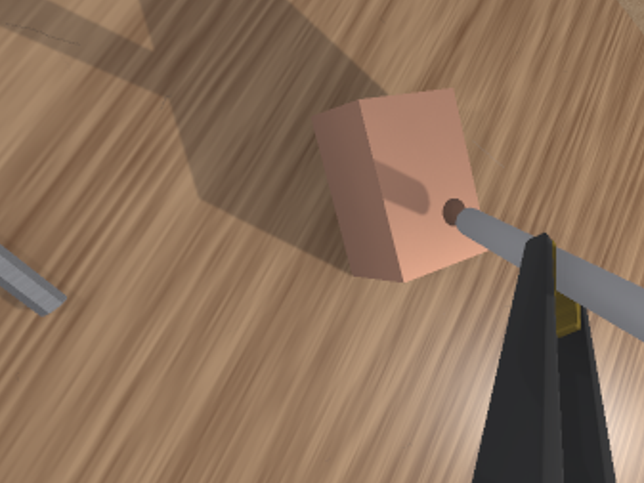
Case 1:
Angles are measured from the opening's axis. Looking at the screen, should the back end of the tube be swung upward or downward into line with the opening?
upward
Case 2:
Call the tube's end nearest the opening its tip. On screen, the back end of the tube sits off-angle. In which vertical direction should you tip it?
Up
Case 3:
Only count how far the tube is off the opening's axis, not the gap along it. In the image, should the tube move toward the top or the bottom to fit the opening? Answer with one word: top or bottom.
top
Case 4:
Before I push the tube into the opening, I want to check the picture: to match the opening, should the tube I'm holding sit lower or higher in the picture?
higher
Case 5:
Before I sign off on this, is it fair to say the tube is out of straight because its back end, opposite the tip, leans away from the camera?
No
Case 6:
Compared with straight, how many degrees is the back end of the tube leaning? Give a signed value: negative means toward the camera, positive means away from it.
-14°
